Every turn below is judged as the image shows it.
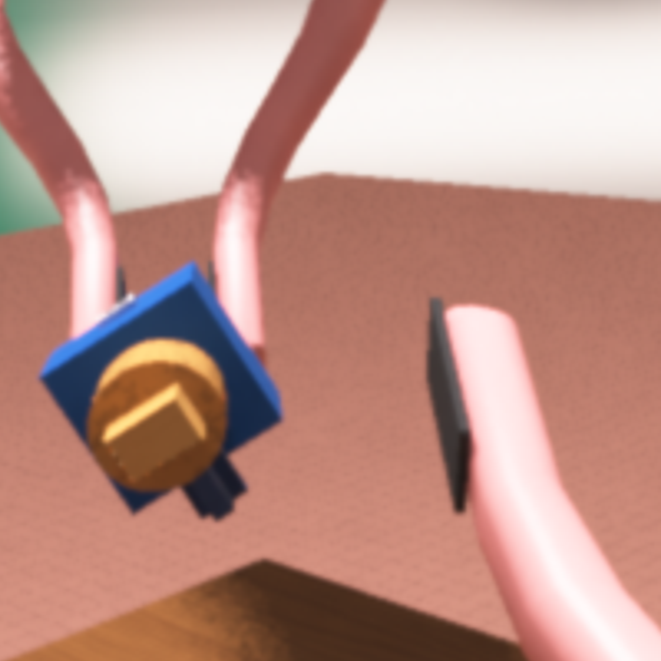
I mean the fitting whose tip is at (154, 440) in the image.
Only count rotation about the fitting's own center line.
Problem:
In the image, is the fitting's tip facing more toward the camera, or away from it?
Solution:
Toward
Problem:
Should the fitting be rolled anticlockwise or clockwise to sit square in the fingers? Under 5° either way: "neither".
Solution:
Clockwise
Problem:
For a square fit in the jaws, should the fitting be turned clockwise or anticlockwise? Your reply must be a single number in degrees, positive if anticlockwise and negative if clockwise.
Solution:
-29.3
